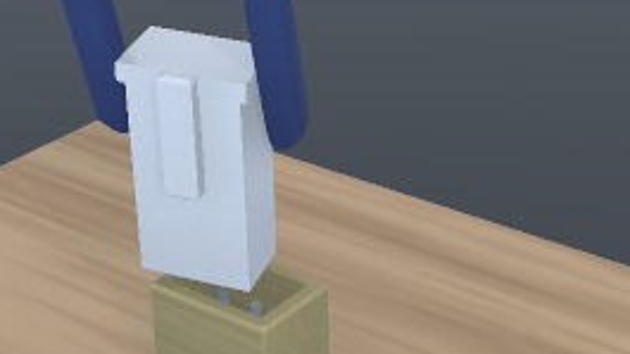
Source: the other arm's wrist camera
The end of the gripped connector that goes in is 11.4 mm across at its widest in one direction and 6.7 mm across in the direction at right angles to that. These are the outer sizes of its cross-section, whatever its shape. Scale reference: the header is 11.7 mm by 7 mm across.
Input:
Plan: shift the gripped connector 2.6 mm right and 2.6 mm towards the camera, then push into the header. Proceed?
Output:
Not yet. Tilt the gripped connector's upper end 7° away from the camera, pivoting on its tip. Roll it 17° clockwise, as seen from its upper end. Then make that move, and guide it straight in.

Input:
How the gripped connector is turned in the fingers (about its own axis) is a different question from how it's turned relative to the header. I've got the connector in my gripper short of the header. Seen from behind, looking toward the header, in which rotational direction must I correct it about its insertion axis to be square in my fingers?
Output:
Counter-clockwise

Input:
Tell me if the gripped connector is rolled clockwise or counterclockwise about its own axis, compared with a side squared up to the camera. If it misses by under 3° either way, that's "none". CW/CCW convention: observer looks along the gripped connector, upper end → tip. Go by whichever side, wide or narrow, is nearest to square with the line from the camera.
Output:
Clockwise

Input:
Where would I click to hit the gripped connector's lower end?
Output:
(209, 262)

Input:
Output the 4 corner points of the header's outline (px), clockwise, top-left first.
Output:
(169, 280), (217, 250), (308, 285), (260, 317)

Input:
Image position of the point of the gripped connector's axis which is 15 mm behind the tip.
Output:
(201, 133)

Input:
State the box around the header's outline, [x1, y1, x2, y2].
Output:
[169, 250, 308, 317]

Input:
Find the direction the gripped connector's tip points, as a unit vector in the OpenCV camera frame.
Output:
[0.00, 0.89, 0.45]

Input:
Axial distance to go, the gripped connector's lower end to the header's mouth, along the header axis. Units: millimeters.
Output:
1.1 mm

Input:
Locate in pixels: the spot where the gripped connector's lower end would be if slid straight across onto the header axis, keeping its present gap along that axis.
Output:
(237, 273)

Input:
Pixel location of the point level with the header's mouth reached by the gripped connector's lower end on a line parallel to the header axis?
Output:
(210, 271)

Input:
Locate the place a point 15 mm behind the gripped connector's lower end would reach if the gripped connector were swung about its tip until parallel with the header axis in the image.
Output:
(201, 123)
